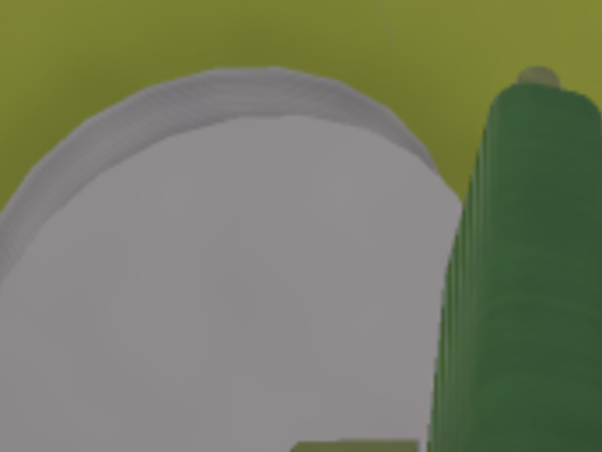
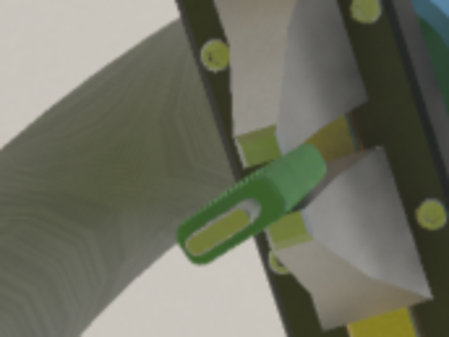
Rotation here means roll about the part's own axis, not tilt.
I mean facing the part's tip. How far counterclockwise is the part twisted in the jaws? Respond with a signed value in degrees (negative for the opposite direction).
15
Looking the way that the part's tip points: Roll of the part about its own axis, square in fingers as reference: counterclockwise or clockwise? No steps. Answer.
clockwise
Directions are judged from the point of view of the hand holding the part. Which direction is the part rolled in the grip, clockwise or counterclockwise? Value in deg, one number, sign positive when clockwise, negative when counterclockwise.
15
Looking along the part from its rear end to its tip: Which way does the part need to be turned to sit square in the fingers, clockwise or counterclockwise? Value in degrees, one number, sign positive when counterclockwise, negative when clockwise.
15
